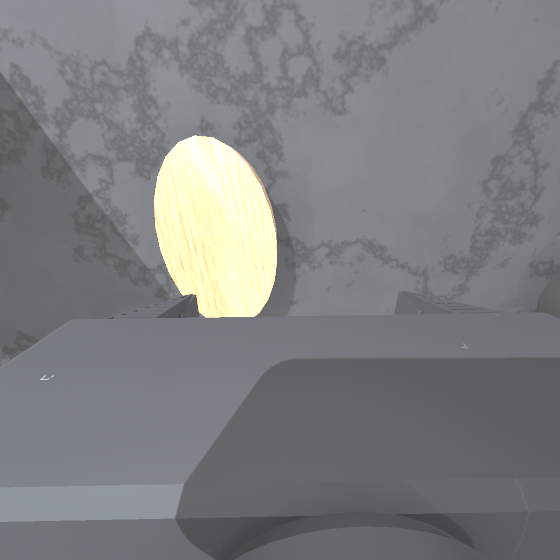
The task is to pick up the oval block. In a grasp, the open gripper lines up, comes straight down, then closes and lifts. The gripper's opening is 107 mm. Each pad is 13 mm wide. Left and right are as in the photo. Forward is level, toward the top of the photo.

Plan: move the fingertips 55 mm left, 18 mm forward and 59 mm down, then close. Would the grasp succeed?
Yes.

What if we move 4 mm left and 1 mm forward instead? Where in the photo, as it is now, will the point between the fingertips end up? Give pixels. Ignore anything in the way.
[289, 302]

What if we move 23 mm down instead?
[294, 287]

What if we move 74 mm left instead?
[158, 304]

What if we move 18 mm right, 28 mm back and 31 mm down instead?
[318, 320]

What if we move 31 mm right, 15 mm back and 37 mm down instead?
[337, 298]

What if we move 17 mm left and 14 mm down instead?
[267, 293]

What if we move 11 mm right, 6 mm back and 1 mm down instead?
[316, 312]
